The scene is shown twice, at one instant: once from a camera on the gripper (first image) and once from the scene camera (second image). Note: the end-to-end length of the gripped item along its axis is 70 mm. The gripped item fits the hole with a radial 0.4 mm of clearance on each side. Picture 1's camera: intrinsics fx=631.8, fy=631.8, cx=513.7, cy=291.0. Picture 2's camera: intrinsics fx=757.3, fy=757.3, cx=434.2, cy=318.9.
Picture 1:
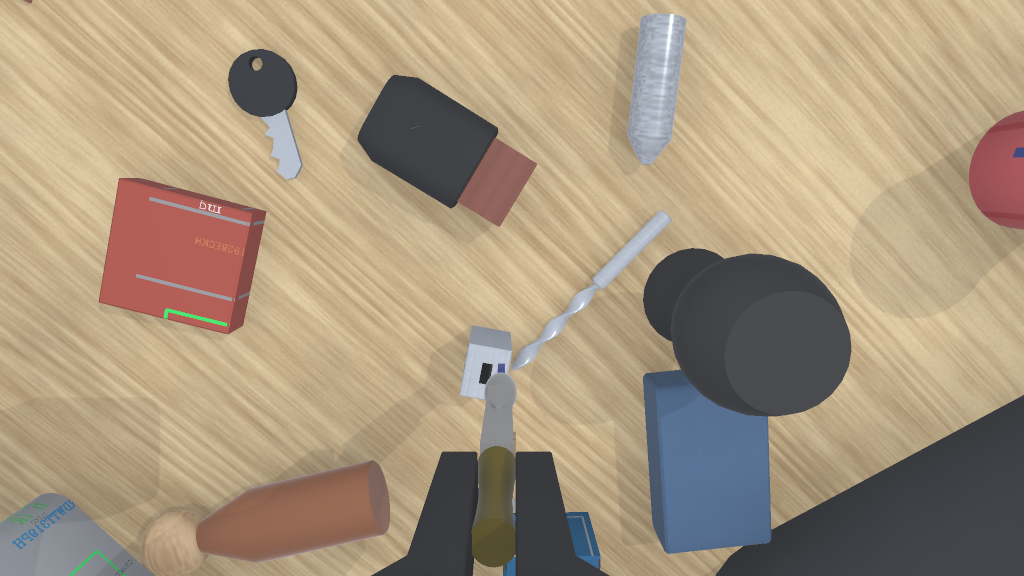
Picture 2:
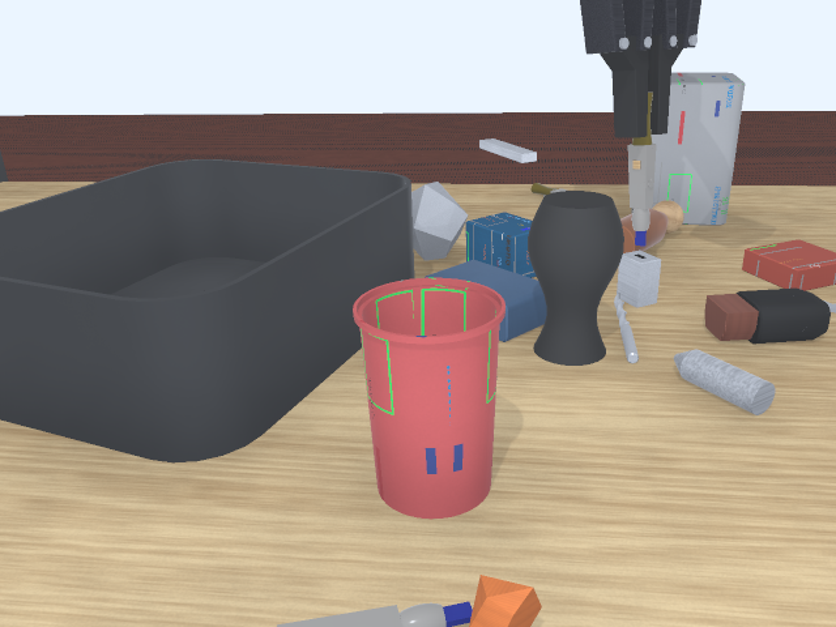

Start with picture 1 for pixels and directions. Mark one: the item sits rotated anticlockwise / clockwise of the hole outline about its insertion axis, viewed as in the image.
anticlockwise

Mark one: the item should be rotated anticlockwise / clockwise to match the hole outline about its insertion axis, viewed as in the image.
clockwise

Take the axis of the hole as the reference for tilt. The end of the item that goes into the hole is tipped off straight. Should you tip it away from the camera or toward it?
away

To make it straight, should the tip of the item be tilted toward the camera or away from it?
The tip should be tilted 6.7° away from the camera.

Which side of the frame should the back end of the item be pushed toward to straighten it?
Right

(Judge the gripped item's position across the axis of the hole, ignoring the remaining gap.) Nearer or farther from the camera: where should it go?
farther

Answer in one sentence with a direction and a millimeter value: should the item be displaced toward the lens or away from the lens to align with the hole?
It should be displaced 2.9 mm away from the lens.
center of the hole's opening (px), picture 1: [485, 373]
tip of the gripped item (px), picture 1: [501, 371]
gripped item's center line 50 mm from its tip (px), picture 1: [496, 474]
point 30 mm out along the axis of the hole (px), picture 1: [484, 411]
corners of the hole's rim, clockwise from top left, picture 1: [483, 363], [492, 365], [488, 384], [479, 382]
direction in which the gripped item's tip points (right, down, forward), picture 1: [0.00, -0.29, 0.96]
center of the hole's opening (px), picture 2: [640, 256]
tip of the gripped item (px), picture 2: [640, 245]
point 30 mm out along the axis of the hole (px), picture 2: [645, 196]
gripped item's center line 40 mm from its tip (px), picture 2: [641, 161]
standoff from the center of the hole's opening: 0.0073 m
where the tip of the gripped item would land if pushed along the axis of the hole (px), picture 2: [639, 259]
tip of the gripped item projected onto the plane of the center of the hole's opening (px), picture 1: [501, 364]

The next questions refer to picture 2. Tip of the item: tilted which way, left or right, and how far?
4.1° to the right

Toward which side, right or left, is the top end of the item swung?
left
